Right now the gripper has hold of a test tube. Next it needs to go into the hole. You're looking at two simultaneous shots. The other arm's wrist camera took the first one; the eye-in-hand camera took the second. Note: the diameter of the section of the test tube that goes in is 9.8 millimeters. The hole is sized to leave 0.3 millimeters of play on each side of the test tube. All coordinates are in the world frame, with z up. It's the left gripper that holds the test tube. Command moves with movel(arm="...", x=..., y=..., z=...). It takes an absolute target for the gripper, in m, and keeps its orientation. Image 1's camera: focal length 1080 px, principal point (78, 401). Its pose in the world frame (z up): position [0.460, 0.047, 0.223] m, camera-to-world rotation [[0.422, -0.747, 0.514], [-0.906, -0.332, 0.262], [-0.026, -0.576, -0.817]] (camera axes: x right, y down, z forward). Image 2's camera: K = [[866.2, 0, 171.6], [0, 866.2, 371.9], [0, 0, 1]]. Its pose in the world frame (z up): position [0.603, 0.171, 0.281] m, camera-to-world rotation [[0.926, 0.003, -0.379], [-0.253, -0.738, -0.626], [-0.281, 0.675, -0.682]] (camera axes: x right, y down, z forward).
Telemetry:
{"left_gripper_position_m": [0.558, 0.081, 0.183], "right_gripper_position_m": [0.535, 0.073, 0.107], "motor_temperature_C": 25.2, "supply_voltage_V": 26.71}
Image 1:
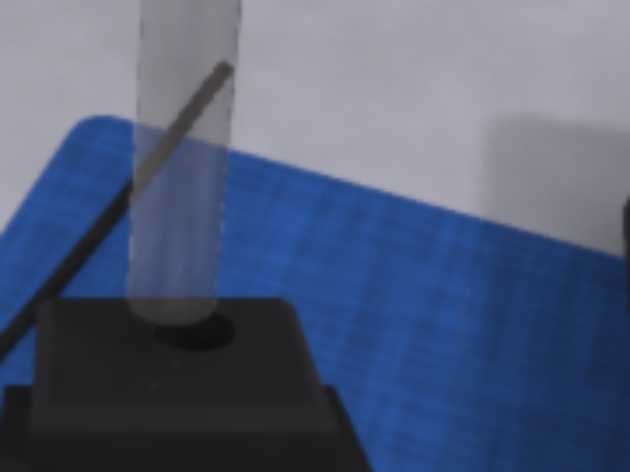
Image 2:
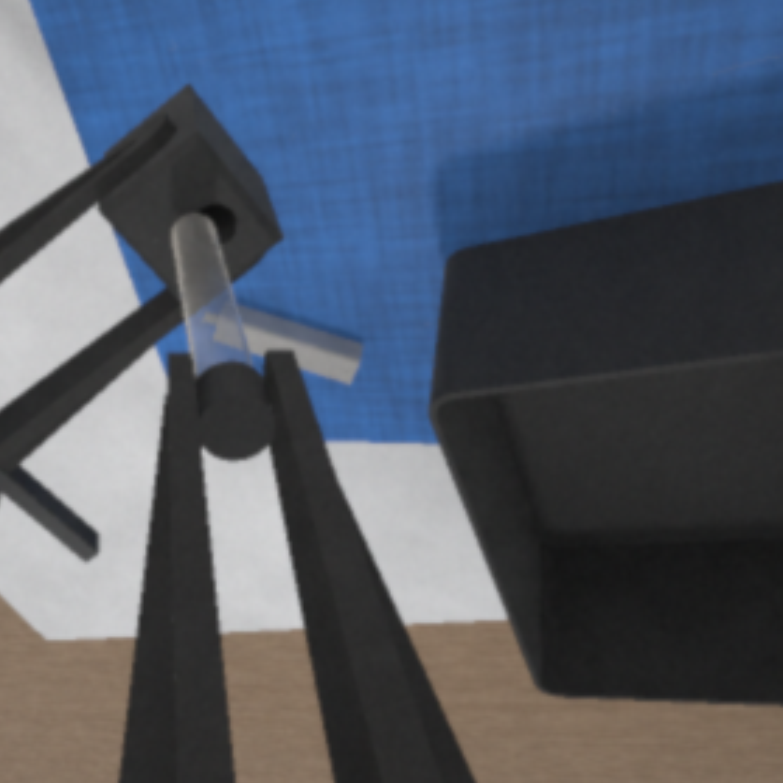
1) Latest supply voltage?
26.71 V

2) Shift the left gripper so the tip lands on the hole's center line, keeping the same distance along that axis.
movel(arm="left", x=0.563, y=0.080, z=0.181)

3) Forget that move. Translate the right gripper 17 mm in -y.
movel(arm="right", x=0.535, y=0.056, z=0.107)
